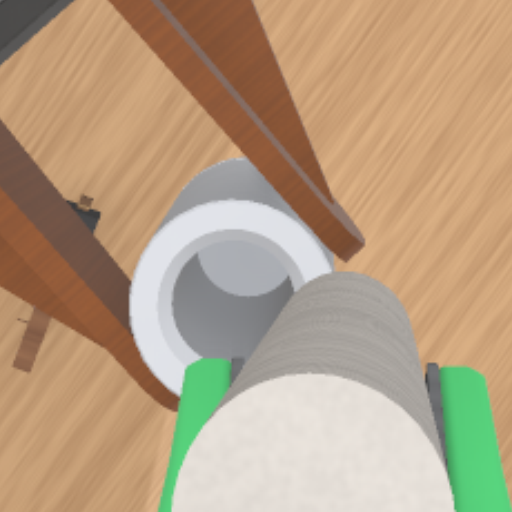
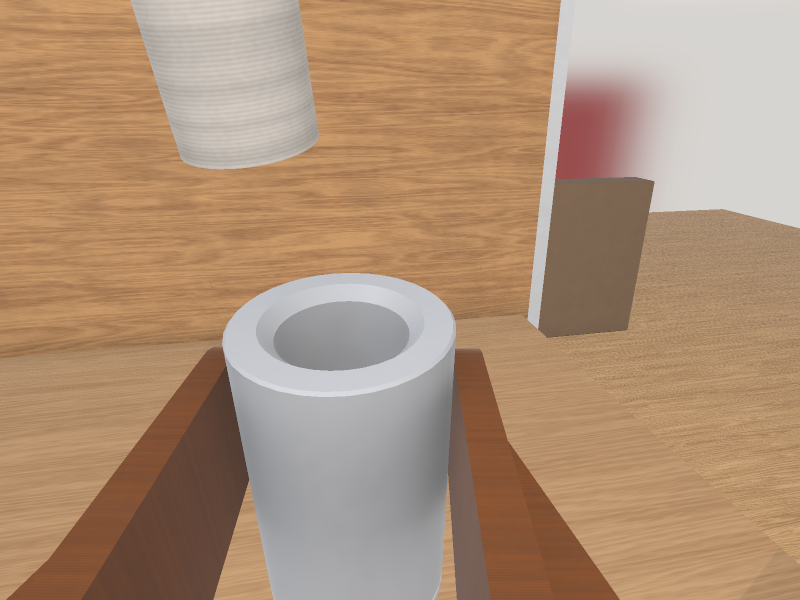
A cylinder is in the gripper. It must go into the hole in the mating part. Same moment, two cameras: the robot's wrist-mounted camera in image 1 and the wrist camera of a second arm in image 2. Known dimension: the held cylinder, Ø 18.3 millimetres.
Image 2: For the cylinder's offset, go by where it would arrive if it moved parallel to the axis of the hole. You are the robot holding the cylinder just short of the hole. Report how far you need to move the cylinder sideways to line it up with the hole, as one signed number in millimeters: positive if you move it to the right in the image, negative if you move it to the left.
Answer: +9.5 mm

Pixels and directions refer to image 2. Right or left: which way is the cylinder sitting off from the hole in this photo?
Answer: left
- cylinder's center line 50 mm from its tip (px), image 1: (334, 401)
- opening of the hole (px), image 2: (341, 321)
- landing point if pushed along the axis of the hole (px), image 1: (341, 305)
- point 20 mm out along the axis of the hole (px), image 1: (224, 340)

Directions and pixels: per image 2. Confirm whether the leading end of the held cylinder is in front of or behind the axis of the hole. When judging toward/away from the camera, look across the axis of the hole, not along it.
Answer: behind
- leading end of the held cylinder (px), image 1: (344, 342)
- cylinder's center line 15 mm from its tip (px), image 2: (221, 17)
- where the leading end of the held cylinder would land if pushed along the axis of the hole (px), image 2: (270, 285)

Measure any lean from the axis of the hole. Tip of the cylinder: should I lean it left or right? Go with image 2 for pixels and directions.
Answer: Left.

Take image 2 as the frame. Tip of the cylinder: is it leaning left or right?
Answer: Right.

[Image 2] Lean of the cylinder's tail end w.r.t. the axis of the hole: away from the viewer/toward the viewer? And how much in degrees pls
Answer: toward, 7°

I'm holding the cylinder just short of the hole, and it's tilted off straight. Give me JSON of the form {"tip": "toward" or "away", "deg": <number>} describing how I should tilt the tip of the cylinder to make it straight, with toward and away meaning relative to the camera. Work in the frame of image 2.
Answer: {"tip": "toward", "deg": 7}
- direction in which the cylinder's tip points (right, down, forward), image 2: [0.06, 0.81, 0.59]
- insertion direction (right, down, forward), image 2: [0.00, 0.88, 0.48]
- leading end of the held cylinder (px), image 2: (250, 143)
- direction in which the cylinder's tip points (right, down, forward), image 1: [0.07, 0.20, 0.98]
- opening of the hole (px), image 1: (232, 306)
